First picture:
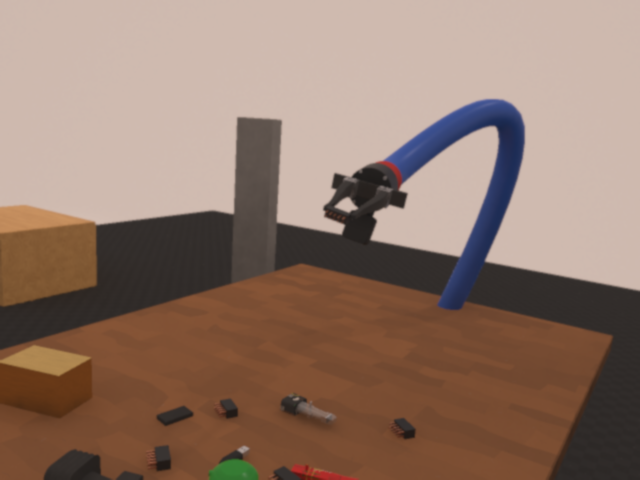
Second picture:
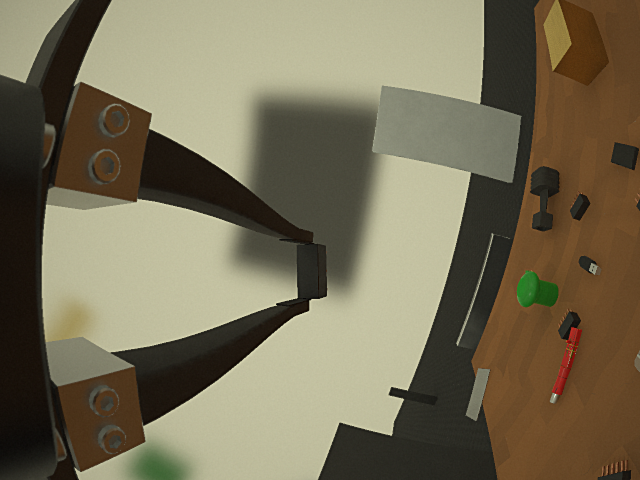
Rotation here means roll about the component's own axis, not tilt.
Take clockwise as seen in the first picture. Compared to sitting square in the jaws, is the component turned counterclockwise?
No
